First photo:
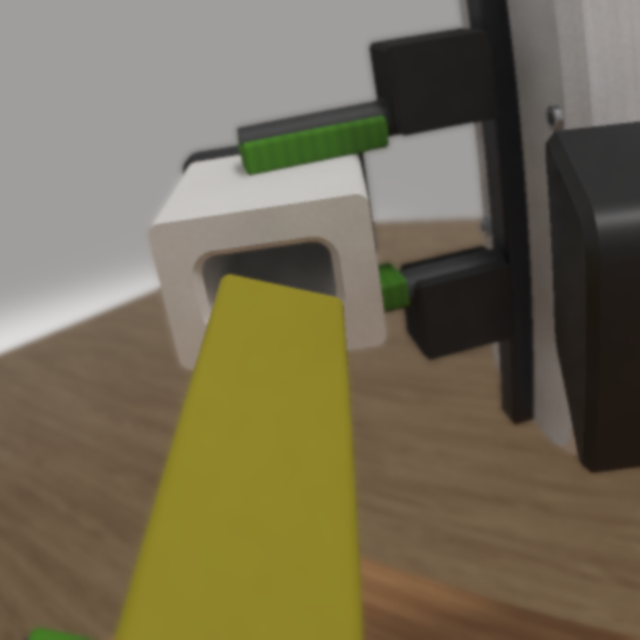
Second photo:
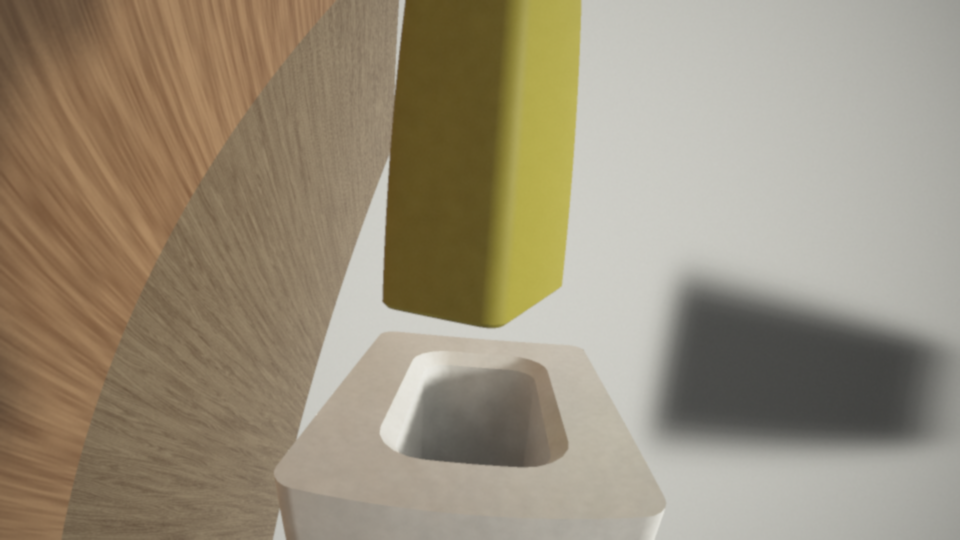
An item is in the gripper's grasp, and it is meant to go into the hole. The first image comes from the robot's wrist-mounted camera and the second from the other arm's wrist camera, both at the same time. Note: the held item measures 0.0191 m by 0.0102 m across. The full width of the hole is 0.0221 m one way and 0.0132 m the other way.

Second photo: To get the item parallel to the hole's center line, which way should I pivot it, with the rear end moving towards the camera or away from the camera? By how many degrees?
0°
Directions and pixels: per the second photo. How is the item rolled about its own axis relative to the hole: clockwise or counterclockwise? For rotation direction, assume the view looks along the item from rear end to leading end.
Clockwise
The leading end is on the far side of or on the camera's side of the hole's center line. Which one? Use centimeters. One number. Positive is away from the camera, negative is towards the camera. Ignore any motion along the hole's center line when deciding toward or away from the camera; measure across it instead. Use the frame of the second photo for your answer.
-0.2
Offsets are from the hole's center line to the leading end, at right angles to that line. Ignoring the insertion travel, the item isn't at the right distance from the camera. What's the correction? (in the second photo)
Move it farther from the camera.
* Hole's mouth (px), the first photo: (269, 287)
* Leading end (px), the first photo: (277, 314)
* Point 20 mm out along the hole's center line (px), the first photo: (260, 344)
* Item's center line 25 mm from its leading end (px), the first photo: (266, 404)
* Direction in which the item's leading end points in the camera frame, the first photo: [0.06, -0.30, 0.95]
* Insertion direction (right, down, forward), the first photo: [0.06, -0.30, 0.95]
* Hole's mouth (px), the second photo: (477, 395)
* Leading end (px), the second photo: (484, 296)
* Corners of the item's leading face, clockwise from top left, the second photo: (373, 306), (476, 274), (564, 287), (499, 332)
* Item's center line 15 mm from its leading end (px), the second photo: (497, 126)
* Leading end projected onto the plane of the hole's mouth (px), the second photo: (476, 404)
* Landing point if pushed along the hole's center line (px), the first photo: (280, 286)
